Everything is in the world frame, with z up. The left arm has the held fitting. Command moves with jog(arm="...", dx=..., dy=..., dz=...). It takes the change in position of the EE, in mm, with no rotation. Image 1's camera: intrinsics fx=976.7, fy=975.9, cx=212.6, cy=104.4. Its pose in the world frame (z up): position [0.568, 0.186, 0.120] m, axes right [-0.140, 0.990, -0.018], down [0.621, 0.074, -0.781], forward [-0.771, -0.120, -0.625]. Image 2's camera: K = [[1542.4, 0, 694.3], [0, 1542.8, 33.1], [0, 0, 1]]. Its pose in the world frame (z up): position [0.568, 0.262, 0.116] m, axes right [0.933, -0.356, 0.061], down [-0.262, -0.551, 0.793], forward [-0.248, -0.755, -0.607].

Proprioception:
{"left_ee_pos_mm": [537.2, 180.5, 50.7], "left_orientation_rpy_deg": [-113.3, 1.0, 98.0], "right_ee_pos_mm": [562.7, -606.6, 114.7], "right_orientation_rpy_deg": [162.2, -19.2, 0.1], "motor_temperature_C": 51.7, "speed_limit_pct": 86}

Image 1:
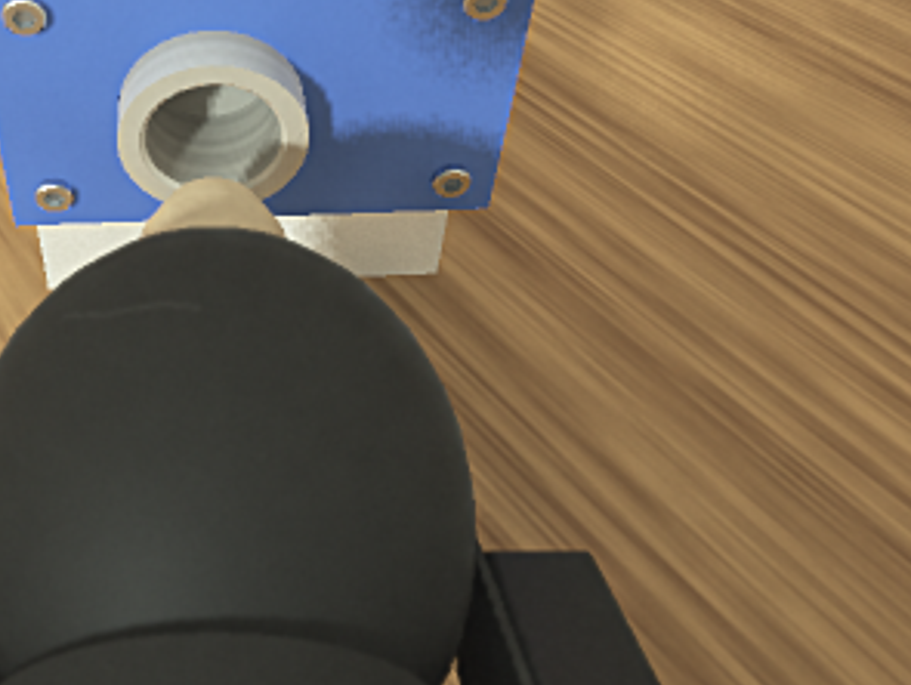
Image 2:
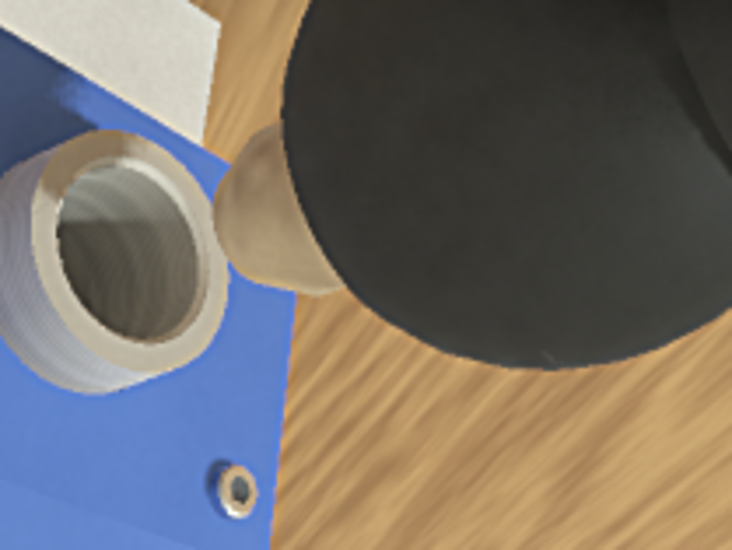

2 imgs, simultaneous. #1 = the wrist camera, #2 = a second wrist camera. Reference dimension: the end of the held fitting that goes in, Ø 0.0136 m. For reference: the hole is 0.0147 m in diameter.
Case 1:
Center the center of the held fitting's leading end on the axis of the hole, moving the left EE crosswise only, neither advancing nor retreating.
jog(arm="left", dx=-0.1, dy=0.4, dz=-2.3)

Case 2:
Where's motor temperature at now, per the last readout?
51.7 C
